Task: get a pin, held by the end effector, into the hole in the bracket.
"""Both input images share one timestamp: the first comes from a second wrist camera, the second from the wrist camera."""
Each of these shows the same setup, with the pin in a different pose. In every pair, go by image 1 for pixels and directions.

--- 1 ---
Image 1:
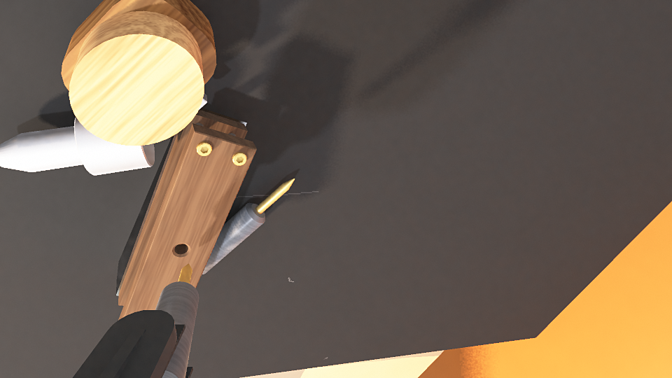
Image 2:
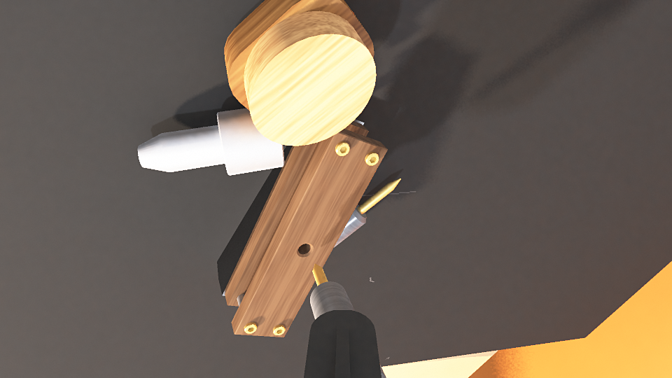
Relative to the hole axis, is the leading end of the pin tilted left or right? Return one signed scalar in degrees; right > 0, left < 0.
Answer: +9.4
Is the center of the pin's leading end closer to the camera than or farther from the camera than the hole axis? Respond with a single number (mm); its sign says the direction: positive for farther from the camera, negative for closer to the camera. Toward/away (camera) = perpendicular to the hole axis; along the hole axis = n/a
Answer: +2
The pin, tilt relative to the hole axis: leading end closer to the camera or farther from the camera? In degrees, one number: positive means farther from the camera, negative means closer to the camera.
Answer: +16.5
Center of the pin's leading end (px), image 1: (188, 264)
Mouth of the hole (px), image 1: (181, 250)

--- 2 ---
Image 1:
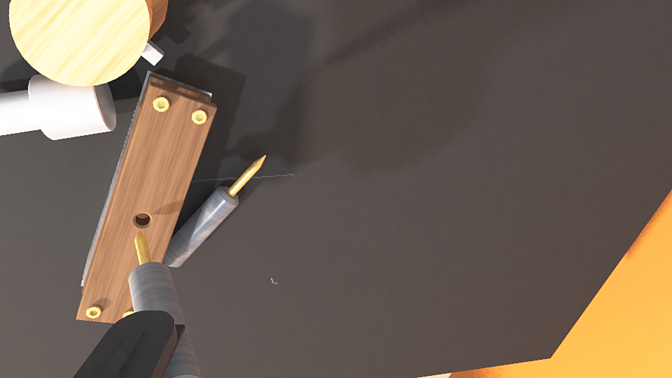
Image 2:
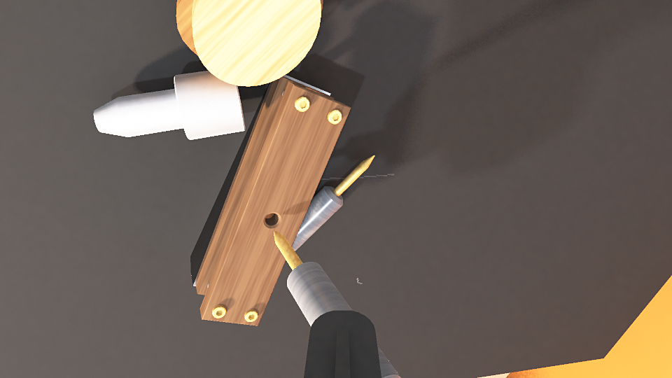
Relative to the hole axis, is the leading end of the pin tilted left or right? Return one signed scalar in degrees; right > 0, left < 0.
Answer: -7.7
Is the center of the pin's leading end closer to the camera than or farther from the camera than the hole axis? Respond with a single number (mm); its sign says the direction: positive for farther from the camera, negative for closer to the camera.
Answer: 0
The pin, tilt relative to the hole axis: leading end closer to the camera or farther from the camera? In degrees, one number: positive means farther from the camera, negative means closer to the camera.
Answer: -6.6
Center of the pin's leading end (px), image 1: (138, 230)
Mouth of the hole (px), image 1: (142, 220)

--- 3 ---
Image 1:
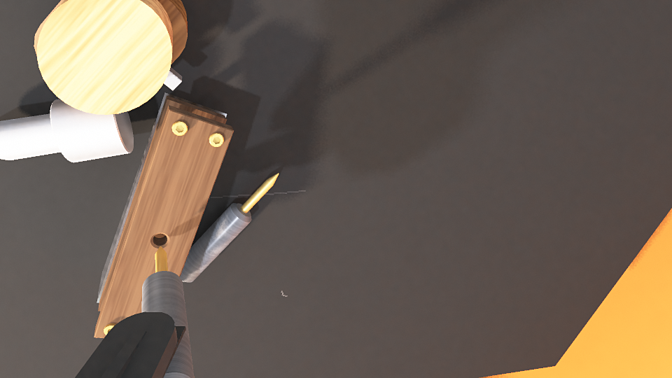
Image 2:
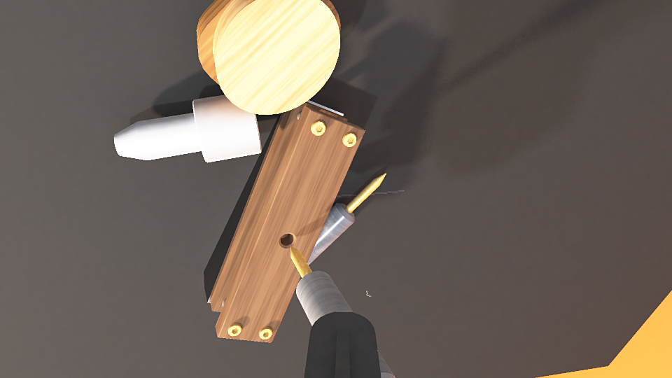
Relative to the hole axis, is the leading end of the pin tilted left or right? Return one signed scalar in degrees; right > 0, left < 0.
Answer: 0.0
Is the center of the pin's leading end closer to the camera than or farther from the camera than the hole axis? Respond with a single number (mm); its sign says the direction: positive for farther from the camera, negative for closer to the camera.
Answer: 0
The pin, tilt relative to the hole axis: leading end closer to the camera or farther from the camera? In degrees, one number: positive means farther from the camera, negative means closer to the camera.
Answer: 0.0
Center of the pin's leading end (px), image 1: (160, 246)
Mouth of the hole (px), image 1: (160, 240)

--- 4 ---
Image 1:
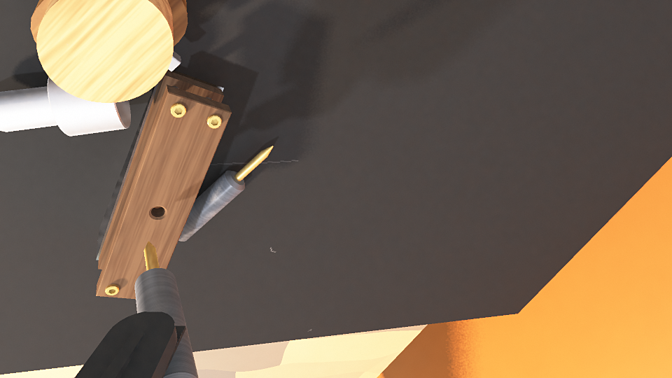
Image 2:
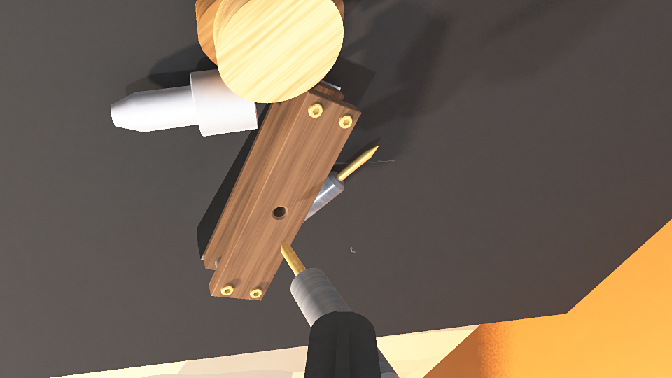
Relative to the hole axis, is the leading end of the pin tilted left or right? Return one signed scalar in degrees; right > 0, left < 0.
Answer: -2.9
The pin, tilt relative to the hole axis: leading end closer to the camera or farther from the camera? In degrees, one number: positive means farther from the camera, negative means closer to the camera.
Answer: +7.8
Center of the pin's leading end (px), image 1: (148, 242)
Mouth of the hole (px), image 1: (158, 212)
